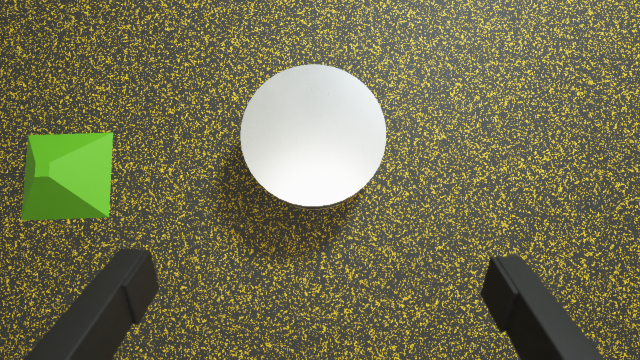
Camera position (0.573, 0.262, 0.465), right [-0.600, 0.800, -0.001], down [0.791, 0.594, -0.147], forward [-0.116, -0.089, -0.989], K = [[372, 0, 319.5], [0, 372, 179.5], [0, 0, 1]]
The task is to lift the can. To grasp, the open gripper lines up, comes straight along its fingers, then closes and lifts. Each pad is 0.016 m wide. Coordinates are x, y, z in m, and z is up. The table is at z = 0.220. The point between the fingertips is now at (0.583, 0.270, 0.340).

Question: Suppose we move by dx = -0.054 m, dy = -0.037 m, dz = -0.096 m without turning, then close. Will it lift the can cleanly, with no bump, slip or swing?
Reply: Yes.

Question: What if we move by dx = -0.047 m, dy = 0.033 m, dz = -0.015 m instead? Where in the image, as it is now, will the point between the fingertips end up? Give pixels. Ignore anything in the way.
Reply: (466, 219)

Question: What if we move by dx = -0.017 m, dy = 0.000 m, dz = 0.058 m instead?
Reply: (375, 228)

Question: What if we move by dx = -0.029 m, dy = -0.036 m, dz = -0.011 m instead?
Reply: (289, 146)
